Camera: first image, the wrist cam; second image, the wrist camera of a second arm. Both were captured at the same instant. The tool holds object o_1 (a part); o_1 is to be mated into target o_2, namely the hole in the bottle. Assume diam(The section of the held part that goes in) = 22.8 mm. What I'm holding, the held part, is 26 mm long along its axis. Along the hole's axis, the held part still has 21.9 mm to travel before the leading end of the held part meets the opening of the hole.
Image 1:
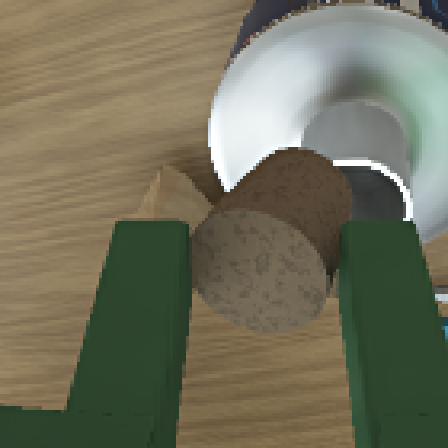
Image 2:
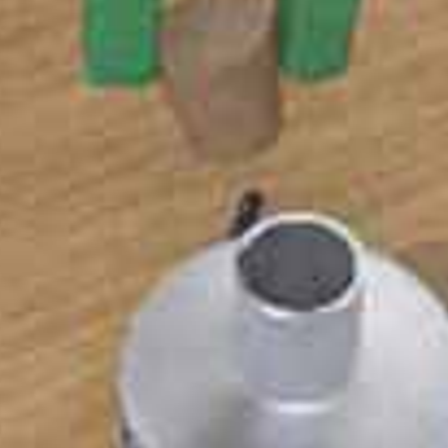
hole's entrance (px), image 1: (352, 210)
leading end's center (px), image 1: (301, 195)
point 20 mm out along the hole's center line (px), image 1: (350, 265)
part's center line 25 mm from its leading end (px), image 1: (257, 270)
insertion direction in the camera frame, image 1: [0.11, -0.37, 0.92]
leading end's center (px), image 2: (235, 128)
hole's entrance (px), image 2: (300, 263)
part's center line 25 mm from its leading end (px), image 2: (208, 33)
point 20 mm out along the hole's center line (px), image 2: (304, 191)
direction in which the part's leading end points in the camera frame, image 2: [0.19, 0.80, 0.57]
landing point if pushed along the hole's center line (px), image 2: (234, 206)
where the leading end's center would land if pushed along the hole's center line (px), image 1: (308, 139)
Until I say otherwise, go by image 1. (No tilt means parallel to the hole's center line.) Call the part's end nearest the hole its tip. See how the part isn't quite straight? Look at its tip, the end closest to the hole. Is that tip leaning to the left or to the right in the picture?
Right
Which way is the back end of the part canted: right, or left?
It's canted left.
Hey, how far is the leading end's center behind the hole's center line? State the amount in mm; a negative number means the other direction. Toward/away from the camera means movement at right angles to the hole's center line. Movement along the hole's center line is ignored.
-17
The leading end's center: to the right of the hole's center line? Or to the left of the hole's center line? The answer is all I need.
left
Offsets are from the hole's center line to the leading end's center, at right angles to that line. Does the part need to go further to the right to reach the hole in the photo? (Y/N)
Y
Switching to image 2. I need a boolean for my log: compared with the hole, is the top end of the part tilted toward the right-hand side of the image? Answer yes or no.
no
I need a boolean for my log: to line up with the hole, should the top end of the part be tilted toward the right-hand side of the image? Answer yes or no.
yes
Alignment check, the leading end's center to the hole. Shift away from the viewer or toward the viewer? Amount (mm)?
toward, 15 mm
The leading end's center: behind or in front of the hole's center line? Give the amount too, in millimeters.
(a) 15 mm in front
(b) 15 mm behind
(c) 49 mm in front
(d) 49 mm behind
b
